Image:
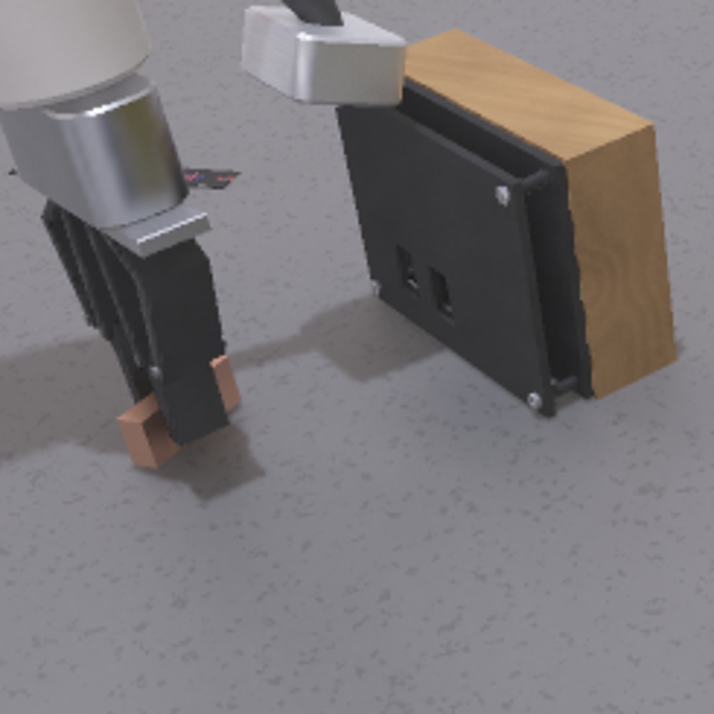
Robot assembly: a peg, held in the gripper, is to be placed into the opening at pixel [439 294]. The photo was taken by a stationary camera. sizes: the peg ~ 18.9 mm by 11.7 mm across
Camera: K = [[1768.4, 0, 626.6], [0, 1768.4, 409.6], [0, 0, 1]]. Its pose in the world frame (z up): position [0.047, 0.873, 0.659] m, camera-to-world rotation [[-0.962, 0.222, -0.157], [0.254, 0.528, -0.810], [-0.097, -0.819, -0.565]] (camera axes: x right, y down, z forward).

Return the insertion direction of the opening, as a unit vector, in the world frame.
[-0.93, -0.38, 0.00]

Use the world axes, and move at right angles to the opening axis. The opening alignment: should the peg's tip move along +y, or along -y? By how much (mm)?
+y, 29.3 mm

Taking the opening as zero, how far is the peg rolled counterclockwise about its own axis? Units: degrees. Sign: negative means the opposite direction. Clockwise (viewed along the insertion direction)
6.6

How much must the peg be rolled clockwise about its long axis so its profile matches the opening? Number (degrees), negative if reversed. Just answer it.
6.6

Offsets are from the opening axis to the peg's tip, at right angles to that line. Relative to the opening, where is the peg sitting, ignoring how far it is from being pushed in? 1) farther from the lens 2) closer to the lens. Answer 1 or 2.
1

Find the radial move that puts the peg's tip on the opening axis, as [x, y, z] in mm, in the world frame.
[-12.0, 29.3, 14.2]

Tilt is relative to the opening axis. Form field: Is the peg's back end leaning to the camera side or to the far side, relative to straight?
The back end leans 22.5° to the camera side.

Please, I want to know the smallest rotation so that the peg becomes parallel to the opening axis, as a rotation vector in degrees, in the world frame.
[-1, 2, -25]

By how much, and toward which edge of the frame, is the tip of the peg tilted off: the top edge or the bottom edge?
11.4° toward the top edge

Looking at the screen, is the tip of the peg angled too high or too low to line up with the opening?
Too high

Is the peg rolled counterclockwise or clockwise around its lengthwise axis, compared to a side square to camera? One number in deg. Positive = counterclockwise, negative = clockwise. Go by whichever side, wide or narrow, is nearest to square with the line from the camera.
-32.3
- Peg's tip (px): (222, 376)
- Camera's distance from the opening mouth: 67.0 cm
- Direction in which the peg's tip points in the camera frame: [0.47, -0.51, 0.72]
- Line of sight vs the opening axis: 66.9 deg
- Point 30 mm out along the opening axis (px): (371, 325)
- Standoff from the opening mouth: 78.9 mm
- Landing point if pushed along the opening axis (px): (403, 296)
